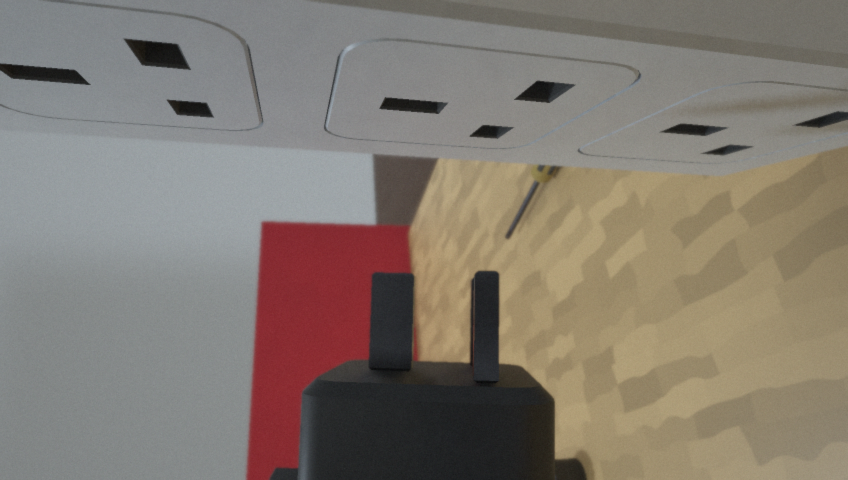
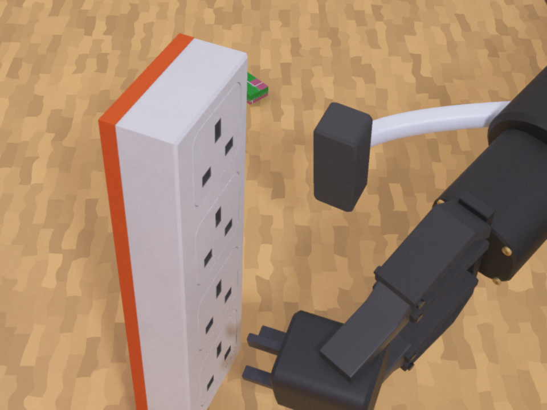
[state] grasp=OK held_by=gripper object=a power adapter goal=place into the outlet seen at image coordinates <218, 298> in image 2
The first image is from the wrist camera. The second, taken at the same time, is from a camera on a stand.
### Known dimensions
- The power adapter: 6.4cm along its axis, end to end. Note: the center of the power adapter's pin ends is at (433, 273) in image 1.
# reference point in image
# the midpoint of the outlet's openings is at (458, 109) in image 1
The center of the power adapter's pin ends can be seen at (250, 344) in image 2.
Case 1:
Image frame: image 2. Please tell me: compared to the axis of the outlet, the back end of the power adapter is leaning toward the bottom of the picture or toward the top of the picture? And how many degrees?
2° up
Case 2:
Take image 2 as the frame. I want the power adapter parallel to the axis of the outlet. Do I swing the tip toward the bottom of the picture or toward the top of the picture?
Up
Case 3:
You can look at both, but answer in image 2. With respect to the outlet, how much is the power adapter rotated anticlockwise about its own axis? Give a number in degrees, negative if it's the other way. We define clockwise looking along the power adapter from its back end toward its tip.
17
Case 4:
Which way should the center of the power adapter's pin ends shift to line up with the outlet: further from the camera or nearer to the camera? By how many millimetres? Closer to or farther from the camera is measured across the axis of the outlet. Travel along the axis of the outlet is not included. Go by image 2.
10.1 mm further
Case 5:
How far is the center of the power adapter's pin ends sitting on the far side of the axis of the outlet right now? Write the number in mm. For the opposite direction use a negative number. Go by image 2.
-10.1
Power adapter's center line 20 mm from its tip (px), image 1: (430, 380)
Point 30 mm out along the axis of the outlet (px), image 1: (457, 297)
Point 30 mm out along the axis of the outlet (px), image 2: (273, 318)
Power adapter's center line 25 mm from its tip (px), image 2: (298, 360)
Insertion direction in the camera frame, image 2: [-0.92, -0.30, 0.25]
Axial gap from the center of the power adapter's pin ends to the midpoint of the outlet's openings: 26.1 mm
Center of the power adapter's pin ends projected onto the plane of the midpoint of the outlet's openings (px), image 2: (202, 326)
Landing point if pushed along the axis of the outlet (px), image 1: (434, 139)
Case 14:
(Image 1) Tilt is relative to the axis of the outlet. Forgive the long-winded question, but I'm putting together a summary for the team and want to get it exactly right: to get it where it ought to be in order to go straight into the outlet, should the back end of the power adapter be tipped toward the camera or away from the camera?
Away
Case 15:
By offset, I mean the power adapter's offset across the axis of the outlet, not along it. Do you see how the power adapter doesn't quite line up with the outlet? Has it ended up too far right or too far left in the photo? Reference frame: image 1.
It's ended up too far left.
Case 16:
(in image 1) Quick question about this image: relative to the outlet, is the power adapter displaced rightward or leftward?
It's displaced leftward.
